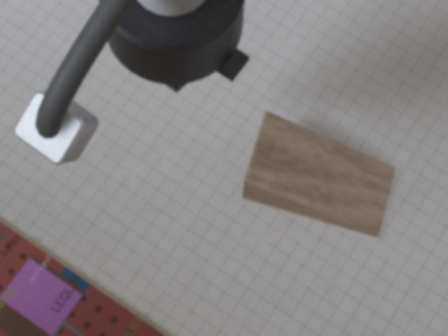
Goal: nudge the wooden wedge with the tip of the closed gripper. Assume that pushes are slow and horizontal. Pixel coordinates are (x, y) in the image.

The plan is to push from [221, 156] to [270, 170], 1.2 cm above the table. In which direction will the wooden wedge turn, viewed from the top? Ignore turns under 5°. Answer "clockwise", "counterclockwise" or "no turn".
no turn
